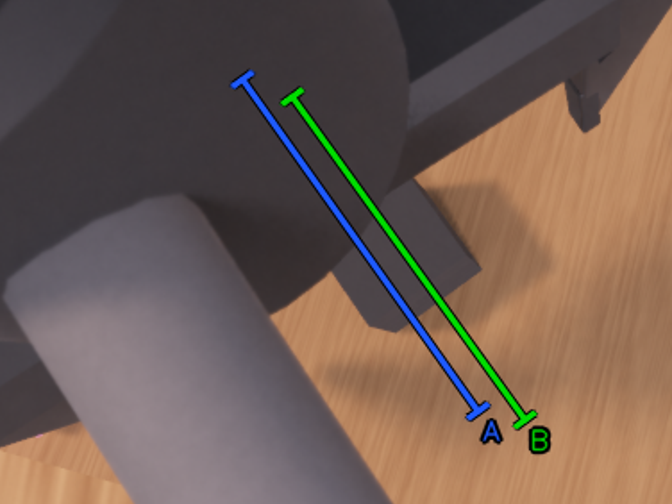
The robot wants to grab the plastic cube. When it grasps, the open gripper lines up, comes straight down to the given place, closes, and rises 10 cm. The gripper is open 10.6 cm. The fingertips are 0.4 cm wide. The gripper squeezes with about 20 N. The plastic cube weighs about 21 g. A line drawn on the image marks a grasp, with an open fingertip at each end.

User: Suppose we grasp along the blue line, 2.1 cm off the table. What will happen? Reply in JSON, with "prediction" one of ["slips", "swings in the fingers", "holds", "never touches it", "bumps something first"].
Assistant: {"prediction": "holds"}
